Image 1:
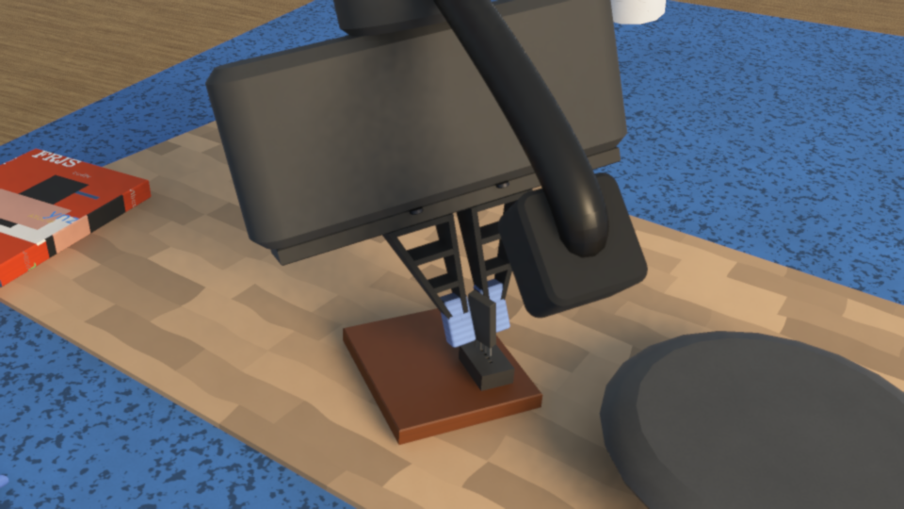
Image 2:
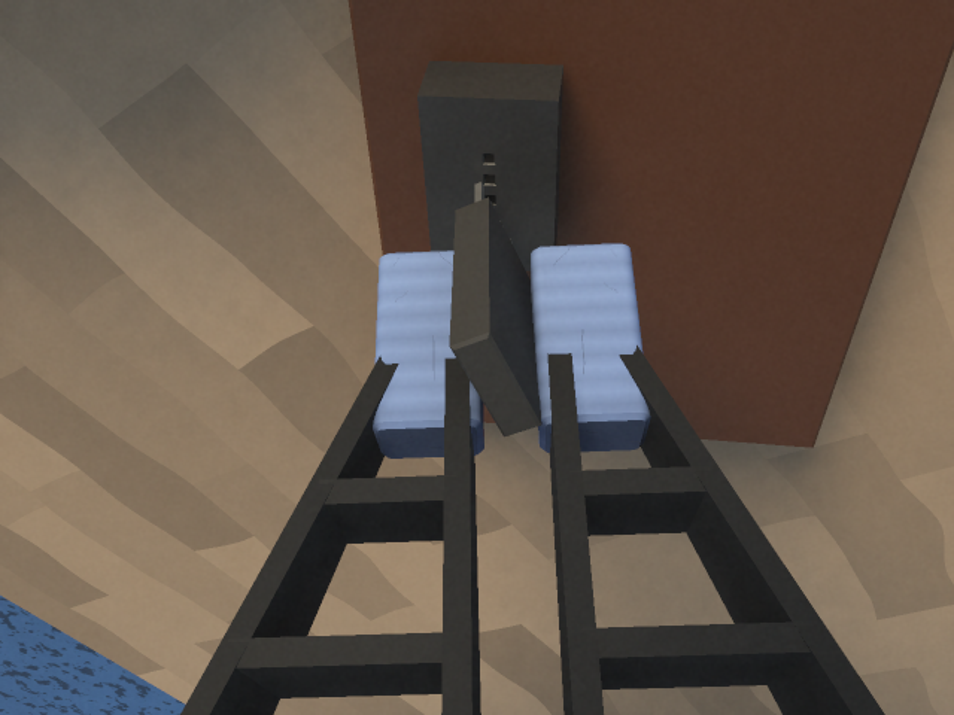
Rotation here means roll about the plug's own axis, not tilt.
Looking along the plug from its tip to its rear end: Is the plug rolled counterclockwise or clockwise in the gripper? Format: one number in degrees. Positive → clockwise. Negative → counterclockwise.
21

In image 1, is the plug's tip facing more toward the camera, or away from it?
away
